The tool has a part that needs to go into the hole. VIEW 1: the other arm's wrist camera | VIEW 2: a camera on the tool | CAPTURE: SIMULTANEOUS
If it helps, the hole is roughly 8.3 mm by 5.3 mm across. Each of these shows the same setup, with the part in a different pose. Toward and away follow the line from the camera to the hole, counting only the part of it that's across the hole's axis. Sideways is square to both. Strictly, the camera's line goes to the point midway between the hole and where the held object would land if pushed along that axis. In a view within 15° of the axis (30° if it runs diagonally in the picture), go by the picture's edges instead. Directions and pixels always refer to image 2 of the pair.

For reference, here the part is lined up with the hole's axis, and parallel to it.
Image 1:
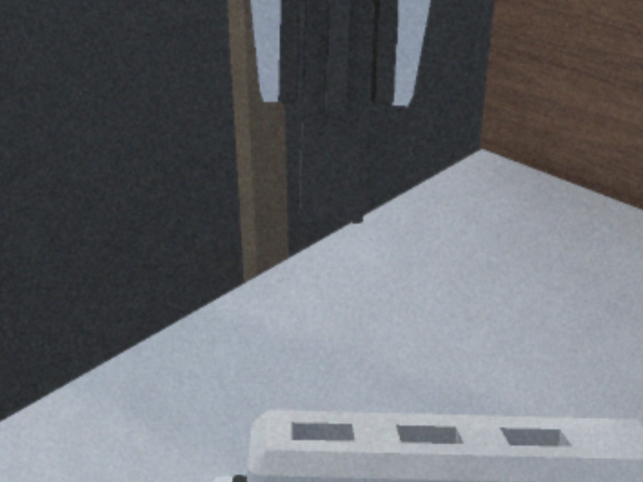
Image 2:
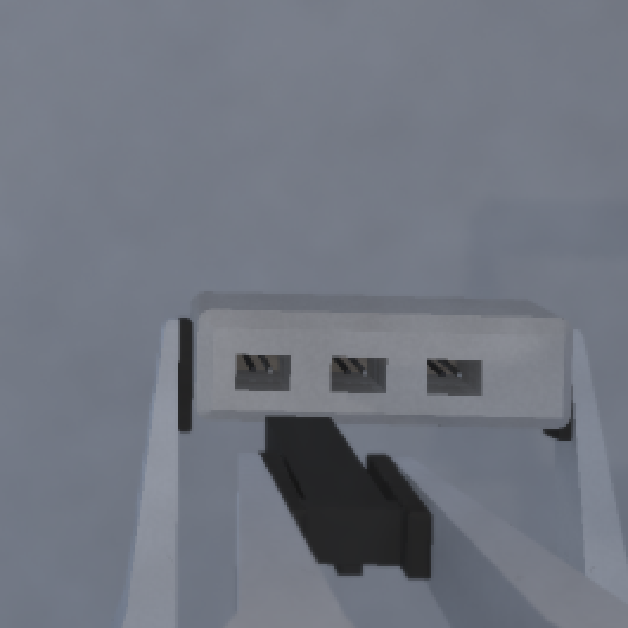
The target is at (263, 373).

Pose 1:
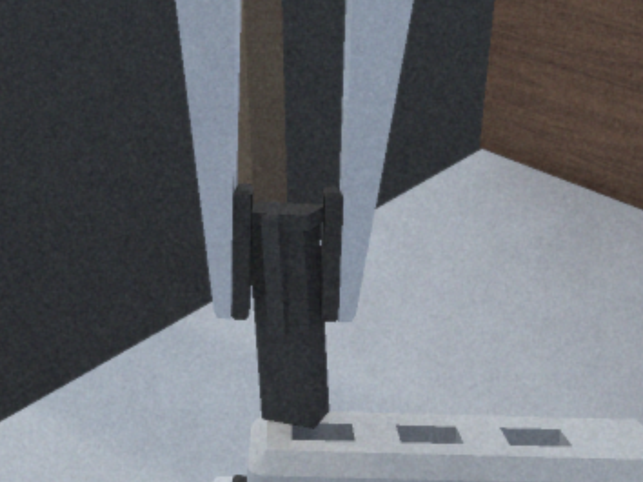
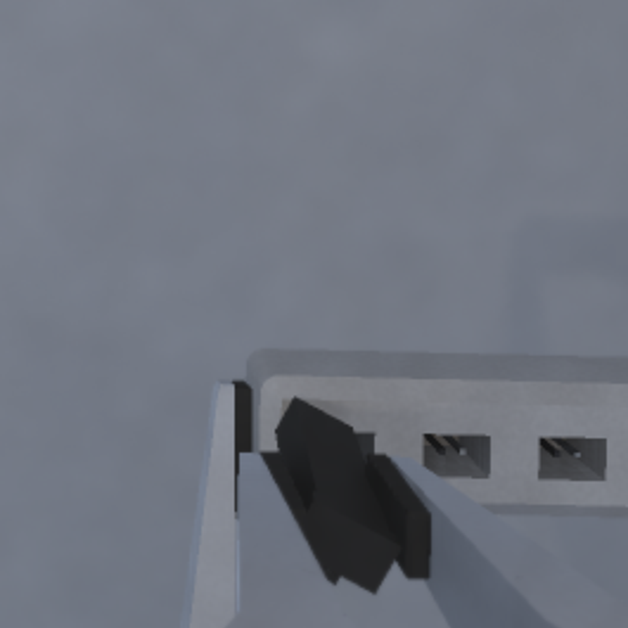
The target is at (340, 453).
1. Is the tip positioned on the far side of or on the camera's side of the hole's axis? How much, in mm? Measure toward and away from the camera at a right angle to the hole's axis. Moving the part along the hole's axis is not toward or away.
4.7 mm to the camera's side
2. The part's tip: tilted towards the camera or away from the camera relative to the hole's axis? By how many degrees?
1° towards
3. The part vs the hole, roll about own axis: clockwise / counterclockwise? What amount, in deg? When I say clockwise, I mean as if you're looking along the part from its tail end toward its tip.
26° clockwise
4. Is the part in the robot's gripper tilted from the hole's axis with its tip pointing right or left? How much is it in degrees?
7° right
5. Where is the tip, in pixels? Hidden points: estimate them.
(313, 427)
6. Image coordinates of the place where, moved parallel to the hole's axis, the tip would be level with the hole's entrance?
(312, 426)

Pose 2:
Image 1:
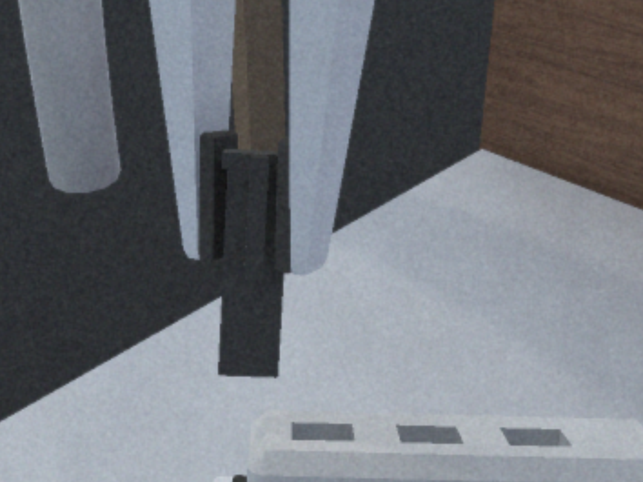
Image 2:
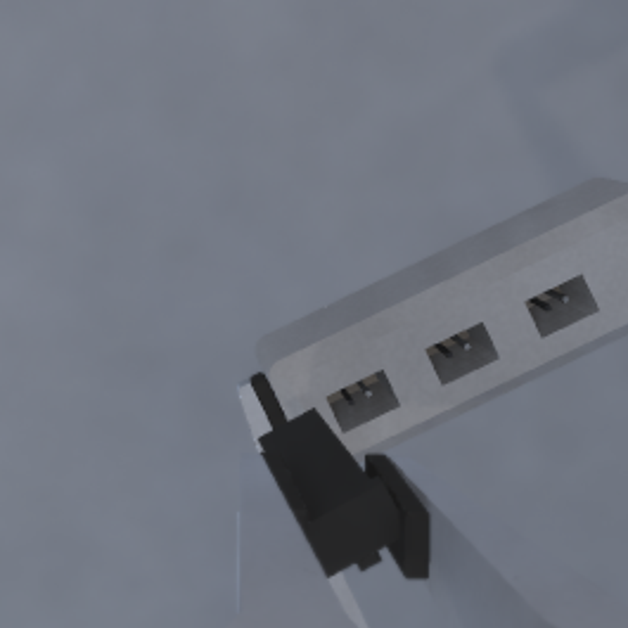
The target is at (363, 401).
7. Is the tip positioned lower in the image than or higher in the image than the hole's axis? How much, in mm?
2.6 mm lower
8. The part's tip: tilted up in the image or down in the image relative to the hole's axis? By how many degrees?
2° down
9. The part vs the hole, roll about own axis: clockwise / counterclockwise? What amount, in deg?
2° counterclockwise
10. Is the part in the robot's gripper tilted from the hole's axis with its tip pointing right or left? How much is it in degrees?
1° left
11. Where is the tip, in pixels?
(294, 440)
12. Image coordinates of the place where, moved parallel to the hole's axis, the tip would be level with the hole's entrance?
(284, 421)

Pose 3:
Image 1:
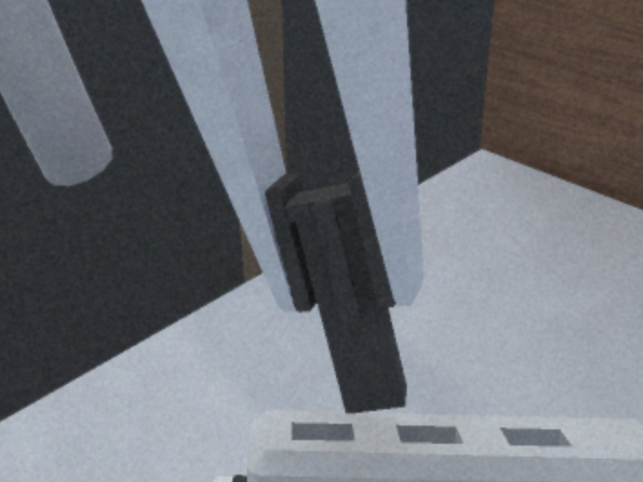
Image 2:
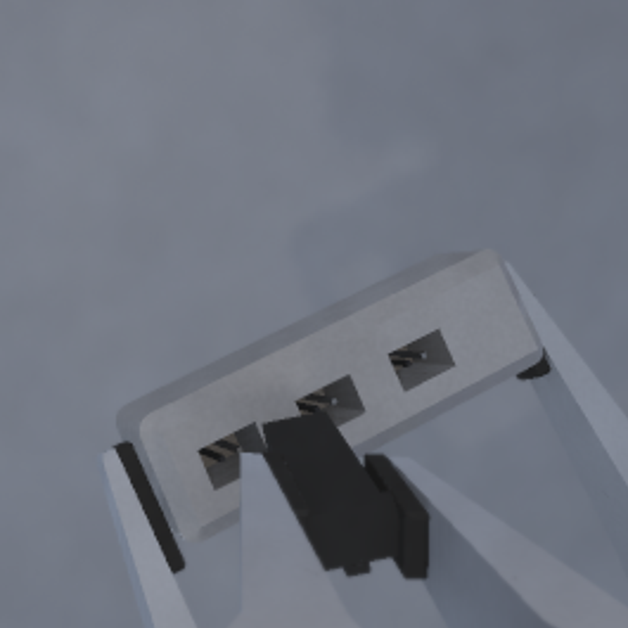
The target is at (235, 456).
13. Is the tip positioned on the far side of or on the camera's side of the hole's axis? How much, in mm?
5.4 mm to the far side
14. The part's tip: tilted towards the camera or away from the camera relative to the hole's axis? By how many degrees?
8° away
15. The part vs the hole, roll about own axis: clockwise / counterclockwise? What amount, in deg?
10° clockwise
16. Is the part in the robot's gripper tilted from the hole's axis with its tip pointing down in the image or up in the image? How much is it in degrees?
15° up
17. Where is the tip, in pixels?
(297, 436)
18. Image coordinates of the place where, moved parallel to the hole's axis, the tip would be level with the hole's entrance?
(283, 432)

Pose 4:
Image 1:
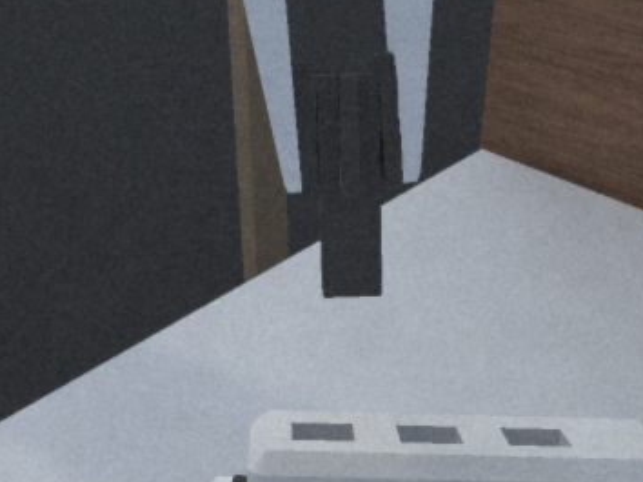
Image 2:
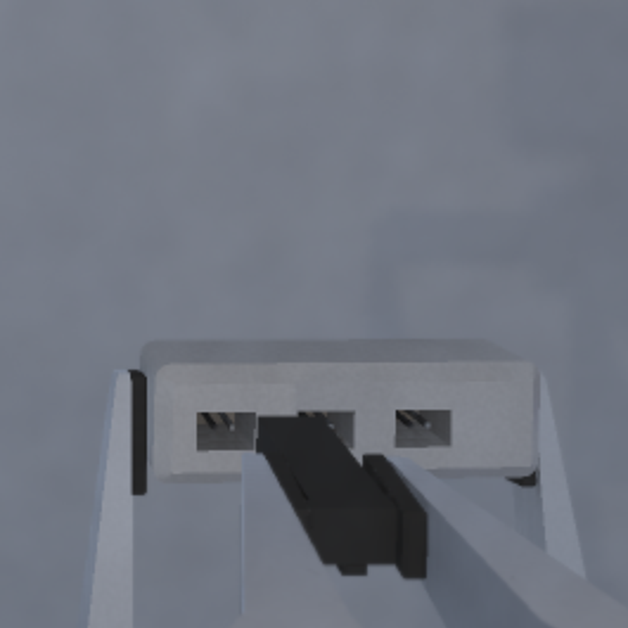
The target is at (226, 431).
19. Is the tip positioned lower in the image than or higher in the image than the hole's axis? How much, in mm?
5.1 mm higher
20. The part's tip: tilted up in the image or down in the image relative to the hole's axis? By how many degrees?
0°
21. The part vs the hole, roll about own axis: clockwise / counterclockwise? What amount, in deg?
0°
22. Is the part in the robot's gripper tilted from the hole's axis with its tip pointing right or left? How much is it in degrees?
4° right
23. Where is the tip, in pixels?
(288, 435)
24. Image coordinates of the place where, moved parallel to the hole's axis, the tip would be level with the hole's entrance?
(251, 393)
